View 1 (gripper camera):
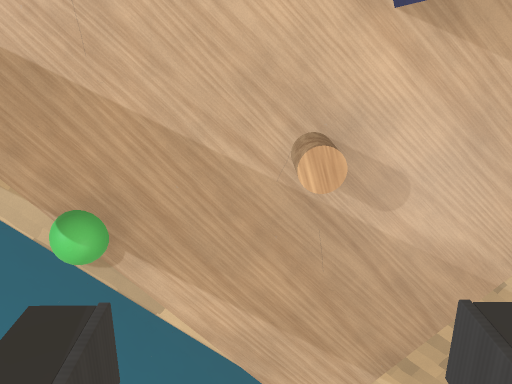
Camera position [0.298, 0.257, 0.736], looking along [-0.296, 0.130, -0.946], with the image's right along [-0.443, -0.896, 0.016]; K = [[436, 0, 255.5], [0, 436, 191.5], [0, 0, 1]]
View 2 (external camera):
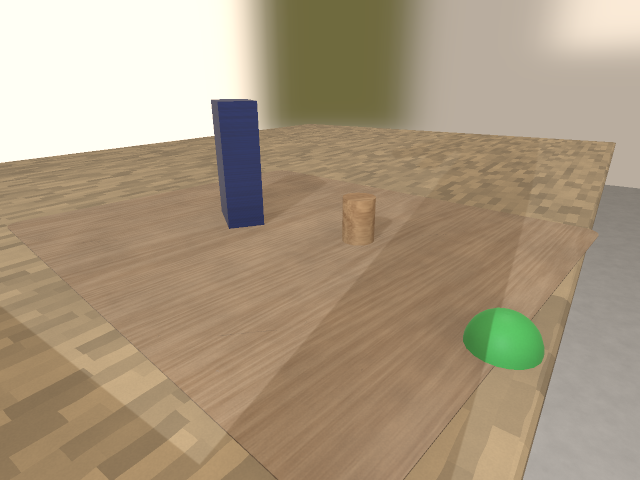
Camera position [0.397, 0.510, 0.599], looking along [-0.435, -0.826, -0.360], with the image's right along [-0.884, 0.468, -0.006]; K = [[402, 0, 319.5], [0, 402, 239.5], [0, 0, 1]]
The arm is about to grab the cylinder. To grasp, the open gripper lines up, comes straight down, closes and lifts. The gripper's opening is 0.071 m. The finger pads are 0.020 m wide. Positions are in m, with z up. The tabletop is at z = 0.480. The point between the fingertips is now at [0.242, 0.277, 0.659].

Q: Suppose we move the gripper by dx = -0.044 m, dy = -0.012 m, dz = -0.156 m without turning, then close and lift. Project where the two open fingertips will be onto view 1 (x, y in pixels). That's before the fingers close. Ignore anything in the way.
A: [253, 215] and [376, 214]

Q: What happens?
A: The fingers miss it, and close on air.
